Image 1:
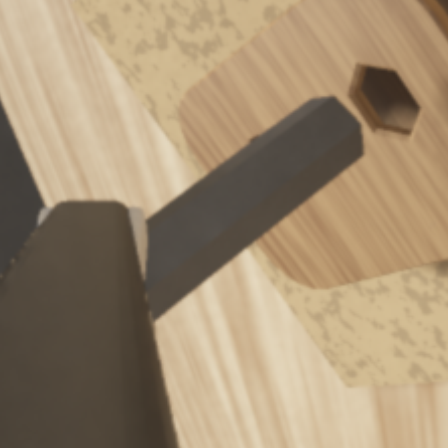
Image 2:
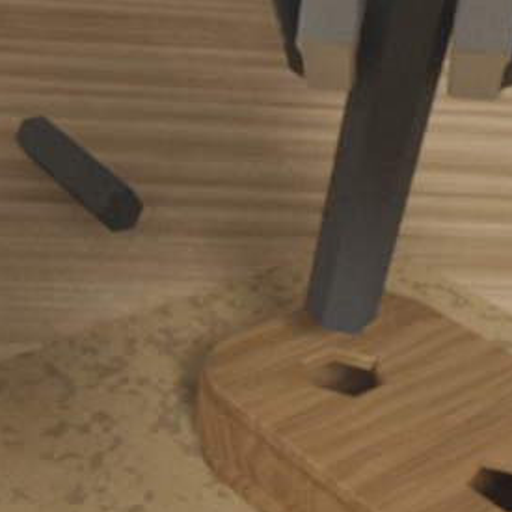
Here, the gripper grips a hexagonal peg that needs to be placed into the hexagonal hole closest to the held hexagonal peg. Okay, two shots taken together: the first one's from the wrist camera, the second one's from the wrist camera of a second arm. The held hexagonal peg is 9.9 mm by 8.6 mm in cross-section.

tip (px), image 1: x=339, y=124
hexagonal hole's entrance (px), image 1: x=384, y=102
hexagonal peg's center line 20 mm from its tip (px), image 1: x=220, y=215
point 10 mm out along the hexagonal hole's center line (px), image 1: x=335, y=140
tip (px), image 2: x=339, y=315
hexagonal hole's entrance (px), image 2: x=344, y=371
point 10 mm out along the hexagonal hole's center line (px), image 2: x=353, y=308
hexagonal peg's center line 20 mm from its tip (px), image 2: x=371, y=179
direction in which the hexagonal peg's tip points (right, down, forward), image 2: [-0.14, 0.72, 0.68]
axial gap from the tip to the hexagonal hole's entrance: 8.9 mm
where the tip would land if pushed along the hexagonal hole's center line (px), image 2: x=331, y=370
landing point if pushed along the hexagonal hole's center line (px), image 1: x=383, y=91

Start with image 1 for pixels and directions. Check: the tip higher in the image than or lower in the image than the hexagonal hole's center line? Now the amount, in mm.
1.2 mm higher

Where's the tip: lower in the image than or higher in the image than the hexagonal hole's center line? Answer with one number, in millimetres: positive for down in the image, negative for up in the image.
-1.2

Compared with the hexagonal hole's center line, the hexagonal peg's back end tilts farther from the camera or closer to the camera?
farther

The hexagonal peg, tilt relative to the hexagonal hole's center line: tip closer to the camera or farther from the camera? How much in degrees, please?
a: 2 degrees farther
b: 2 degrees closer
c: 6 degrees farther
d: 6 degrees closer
d

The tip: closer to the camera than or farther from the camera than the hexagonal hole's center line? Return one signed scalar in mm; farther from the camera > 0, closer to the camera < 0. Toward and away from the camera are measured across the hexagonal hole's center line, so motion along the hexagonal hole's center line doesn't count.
-1.3

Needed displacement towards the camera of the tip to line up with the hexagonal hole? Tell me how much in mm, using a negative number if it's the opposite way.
-1.3

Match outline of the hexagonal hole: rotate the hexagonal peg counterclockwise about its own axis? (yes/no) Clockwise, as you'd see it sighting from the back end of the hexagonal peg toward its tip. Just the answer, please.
no

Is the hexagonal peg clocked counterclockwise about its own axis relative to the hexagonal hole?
yes
